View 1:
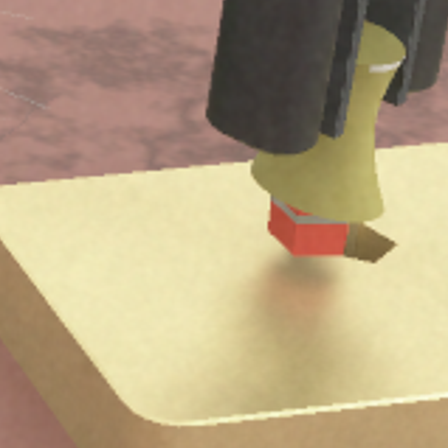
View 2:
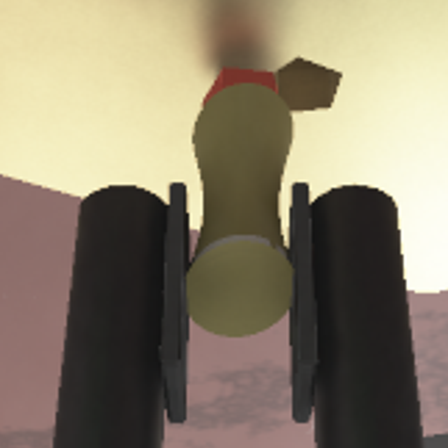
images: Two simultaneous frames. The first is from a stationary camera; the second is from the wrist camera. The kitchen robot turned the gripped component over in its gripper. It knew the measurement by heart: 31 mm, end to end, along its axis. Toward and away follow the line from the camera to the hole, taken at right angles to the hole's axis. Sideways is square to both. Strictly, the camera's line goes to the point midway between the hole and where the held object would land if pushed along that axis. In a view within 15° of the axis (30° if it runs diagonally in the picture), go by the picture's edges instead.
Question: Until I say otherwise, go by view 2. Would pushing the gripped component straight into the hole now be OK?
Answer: No. Turn the gripped component 21 degrees clockwise, as seen from its tail end. Move the gripped component 8 mm to the right and 2 mm further from the camera. Then guide it straight in.
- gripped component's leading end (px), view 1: (310, 239)
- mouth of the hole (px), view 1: (353, 241)
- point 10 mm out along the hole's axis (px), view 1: (364, 177)
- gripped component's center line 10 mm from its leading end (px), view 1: (317, 175)
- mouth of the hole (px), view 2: (302, 87)
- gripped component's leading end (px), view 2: (244, 92)
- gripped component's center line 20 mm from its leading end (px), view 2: (241, 212)
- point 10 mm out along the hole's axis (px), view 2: (306, 143)
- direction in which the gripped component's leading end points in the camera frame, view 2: [0.00, -0.77, 0.64]
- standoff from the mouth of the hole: 2 mm
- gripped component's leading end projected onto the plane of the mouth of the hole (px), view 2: (243, 79)
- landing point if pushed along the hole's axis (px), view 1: (307, 254)
